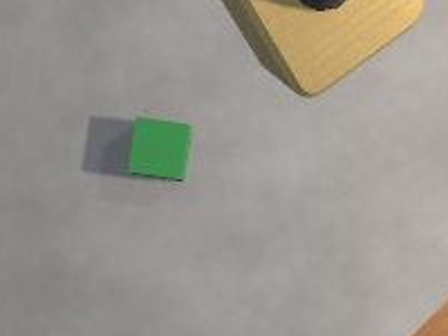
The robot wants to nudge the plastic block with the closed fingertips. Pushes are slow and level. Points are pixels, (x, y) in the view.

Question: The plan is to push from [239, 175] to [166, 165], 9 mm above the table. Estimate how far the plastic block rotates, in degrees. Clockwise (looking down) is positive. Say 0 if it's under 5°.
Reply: 38
